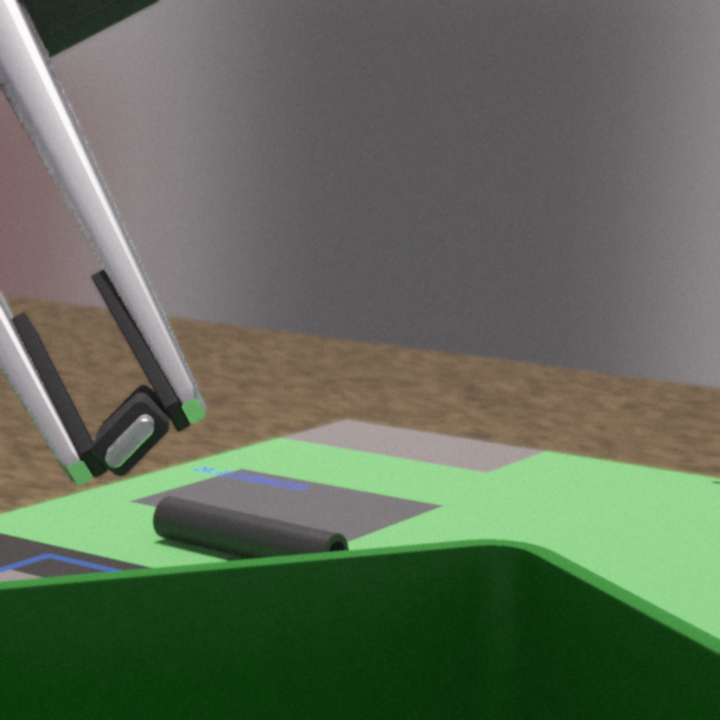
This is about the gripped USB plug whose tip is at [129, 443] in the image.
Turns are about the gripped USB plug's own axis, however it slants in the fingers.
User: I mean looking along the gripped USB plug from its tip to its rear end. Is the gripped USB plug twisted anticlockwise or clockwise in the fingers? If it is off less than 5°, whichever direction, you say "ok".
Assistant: Anticlockwise

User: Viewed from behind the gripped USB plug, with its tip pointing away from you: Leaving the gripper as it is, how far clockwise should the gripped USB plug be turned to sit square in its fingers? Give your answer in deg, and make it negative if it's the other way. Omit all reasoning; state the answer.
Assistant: -17

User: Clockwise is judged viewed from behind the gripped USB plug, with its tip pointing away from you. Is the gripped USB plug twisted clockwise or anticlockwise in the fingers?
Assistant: Clockwise

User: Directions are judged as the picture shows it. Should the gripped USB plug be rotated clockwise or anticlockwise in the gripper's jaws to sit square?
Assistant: Clockwise
